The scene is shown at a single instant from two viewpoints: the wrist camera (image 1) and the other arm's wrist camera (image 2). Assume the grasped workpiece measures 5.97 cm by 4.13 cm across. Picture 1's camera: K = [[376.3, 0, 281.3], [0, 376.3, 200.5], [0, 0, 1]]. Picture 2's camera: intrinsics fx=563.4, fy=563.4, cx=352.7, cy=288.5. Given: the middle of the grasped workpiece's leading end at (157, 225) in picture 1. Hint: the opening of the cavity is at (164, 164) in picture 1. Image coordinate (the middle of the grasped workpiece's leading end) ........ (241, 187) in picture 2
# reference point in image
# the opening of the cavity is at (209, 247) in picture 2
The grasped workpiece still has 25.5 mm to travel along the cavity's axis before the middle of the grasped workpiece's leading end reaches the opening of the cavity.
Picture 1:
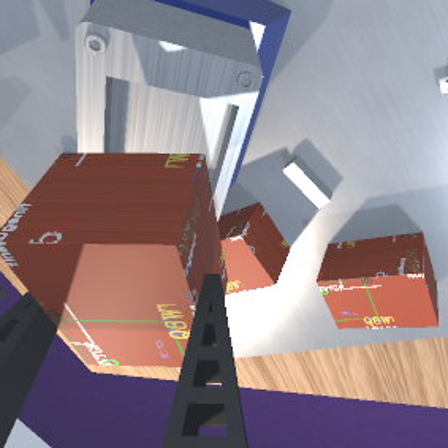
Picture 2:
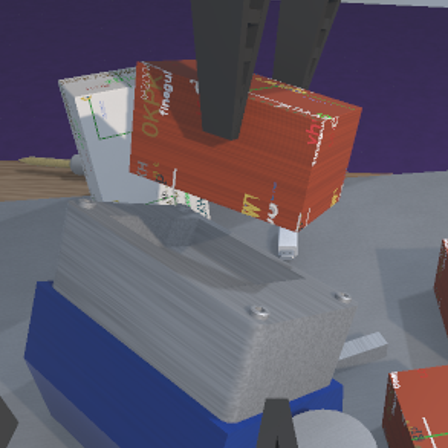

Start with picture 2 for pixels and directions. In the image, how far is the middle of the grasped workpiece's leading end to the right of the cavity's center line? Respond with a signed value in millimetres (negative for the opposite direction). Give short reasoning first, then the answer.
Leading end at (241, 187), cavity at (209, 247)
Gap along the axis ≈ 25.5 mm
Pushed straight in, it lands at (222, 255)
Its miss has a component of 14.6 px to the right
Scale that way ≈ 2.84 px/mm
Offset = 14.6 / 2.84 = 5.1 mm
=> 5.1
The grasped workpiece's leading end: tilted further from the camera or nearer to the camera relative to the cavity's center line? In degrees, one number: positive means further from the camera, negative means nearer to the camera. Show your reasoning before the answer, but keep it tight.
If it were straight, the grasped workpiece would be seen about 79° from end-on
It's seen about 71° from end-on
Its tail end leans 79 - 71 = 8° nearer to the camera, so its leading end points further from the camera
=> 8
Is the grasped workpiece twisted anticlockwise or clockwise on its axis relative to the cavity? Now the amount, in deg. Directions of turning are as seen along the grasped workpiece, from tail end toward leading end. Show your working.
Across its leading end, its midline runs from (166, 160) to (320, 215)
Matched to the cavity, that would run from (185, 157) to (304, 221)
So it's rolled about 20° anticlockwise
=> 20° anticlockwise
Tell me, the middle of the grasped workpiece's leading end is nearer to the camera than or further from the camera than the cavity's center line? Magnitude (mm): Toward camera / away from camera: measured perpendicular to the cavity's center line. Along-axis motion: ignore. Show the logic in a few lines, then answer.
Picture 2: leading end at (241, 187), cavity at (209, 247)
Picture 1: leading end at (157, 225), cavity at (164, 164)
Let g be the gap along the axis, d the offset away from picture 2's camera, and s the offset to the right in picture 2
s ≈ 5.1 mm
In picture 2 it looks 23.1 mm out along the axis: 0.95 g + 0.3 d = 23.1
In picture 1 it looks 0.2 mm across the axis (right is positive): 0.75 d + 0.66 s = 0.2
Solving: g = 25.6 mm, d = -4.2 mm
=> 4.2 mm nearer
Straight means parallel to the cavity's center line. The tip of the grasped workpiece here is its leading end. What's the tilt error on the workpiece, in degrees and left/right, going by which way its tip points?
6° right
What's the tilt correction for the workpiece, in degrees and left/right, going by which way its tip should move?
6° left
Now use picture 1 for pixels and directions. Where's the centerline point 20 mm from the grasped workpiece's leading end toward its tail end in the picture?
(139, 274)
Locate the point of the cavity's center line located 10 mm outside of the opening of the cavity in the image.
(162, 181)
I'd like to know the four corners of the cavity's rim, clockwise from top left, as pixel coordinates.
(105, 75), (239, 106), (205, 225), (101, 212)
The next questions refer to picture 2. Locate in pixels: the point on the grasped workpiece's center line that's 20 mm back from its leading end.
(250, 130)
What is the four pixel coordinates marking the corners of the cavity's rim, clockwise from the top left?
(109, 215), (199, 218), (306, 278), (224, 288)
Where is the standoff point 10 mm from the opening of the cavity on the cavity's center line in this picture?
(216, 222)
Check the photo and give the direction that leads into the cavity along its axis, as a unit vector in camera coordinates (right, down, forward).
[-0.32, 0.90, 0.29]
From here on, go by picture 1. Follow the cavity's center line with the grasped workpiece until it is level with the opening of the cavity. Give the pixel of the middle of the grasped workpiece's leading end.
(163, 177)
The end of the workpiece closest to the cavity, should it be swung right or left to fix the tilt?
It should be swung left.
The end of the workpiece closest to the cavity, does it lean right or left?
It leans right.
